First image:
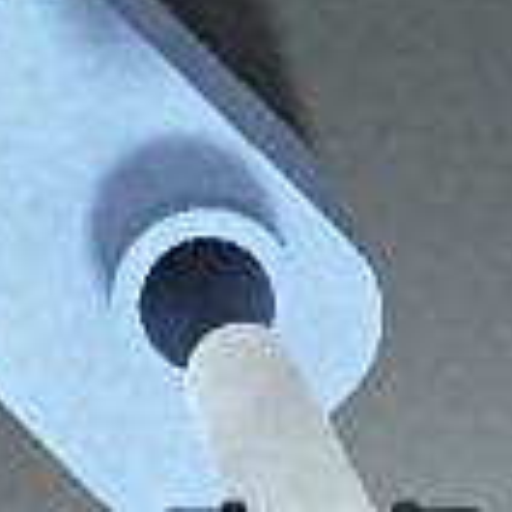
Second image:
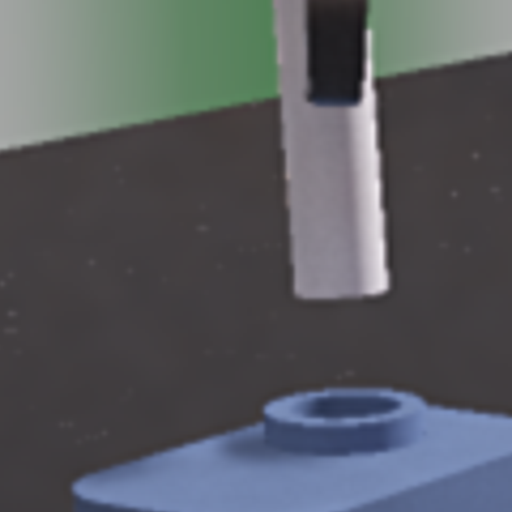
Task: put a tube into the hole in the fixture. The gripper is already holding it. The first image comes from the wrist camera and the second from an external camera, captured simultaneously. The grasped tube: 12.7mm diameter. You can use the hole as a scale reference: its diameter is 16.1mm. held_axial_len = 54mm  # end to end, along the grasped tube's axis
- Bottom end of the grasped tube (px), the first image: [242, 382]
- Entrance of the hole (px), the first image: [207, 305]
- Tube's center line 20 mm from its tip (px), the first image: [289, 486]
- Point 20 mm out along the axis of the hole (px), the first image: [235, 399]
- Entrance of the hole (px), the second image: [345, 406]
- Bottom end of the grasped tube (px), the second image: [341, 291]
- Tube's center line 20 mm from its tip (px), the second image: [330, 152]
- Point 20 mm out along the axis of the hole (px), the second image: [340, 269]
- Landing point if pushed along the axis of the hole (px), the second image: [345, 404]
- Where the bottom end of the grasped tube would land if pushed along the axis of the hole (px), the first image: [218, 306]

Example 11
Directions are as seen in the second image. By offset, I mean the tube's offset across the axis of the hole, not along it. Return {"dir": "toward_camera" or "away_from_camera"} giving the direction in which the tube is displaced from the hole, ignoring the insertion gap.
{"dir": "away_from_camera"}

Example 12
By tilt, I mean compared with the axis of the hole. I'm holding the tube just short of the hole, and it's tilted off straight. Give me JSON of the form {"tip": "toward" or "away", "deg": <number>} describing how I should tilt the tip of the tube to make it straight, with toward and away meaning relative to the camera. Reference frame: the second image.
{"tip": "away", "deg": 3}

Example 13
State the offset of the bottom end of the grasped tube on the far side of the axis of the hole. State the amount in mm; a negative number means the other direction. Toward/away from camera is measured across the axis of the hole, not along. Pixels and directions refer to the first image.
1

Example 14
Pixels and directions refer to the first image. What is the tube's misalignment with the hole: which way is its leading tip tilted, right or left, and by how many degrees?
Left, 4 degrees

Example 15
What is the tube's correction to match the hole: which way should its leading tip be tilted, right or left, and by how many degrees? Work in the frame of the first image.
Right, 4 degrees
